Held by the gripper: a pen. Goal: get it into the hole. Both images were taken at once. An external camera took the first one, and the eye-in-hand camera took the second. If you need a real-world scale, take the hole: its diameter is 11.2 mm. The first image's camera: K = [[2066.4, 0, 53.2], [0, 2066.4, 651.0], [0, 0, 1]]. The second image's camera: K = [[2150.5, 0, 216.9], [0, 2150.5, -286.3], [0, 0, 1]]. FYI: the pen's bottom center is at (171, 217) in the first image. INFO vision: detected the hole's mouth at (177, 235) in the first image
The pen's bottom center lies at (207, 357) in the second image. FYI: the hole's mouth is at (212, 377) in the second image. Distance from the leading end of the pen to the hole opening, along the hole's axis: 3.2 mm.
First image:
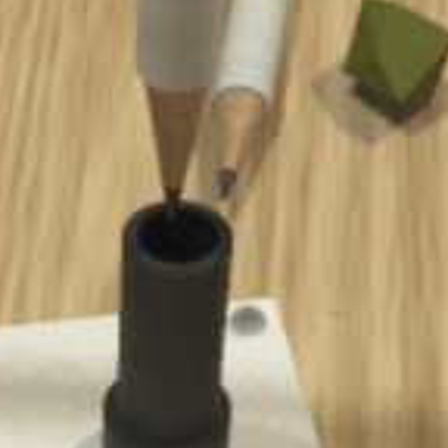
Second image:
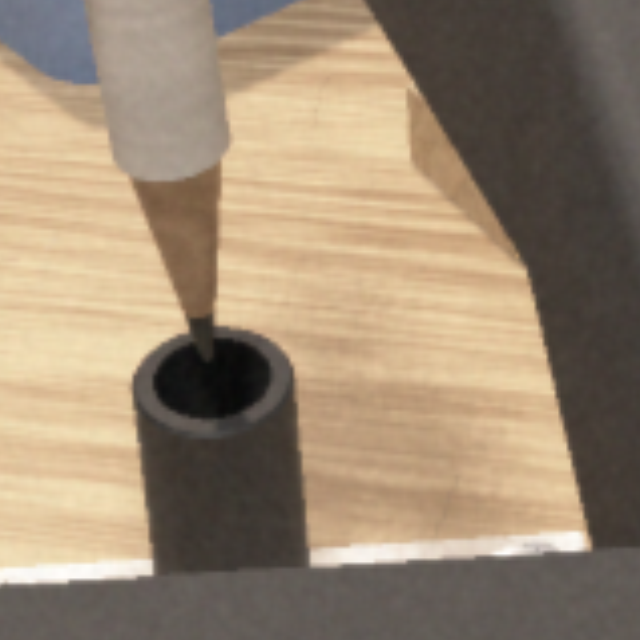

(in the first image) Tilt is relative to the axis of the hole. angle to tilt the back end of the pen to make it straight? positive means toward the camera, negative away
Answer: +3°

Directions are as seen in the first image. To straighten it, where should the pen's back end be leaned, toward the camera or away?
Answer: It should be leaned toward the camera.

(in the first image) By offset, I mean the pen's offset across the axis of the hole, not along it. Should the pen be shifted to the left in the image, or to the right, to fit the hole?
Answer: It should be shifted to the right.

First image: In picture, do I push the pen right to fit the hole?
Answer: Yes
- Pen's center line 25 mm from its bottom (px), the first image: (178, 56)
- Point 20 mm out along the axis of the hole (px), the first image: (185, 116)
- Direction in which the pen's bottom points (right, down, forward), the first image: [0.01, 0.64, 0.77]
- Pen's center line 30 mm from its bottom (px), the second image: (160, 82)
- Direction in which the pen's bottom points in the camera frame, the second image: [0.13, 0.91, 0.39]
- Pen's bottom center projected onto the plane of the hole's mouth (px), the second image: (210, 384)
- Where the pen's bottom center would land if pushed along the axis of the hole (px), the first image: (170, 235)
